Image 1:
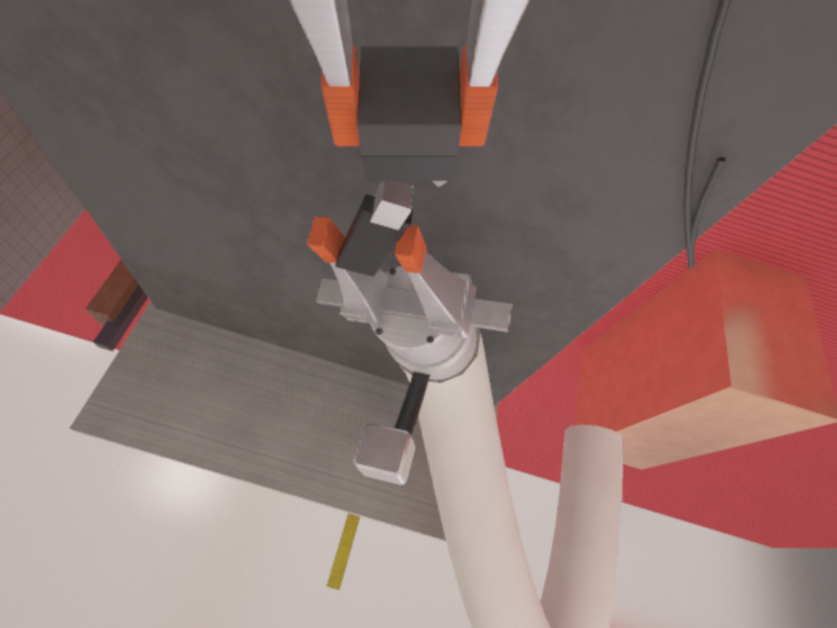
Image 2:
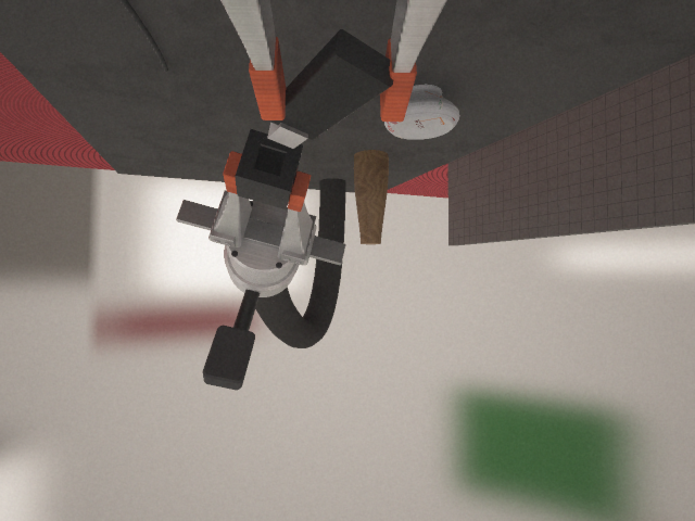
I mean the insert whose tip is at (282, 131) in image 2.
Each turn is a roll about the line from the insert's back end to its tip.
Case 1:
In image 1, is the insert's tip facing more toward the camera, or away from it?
toward
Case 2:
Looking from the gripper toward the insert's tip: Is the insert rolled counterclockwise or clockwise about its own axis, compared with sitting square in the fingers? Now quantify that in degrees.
clockwise, 11°
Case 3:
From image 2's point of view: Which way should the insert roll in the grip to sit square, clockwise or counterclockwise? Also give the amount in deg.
counterclockwise, 11°
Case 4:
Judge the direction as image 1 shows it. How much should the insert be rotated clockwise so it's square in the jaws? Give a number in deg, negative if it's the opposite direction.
11
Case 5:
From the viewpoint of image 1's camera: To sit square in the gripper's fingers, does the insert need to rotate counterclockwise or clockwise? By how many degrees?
clockwise, 11°
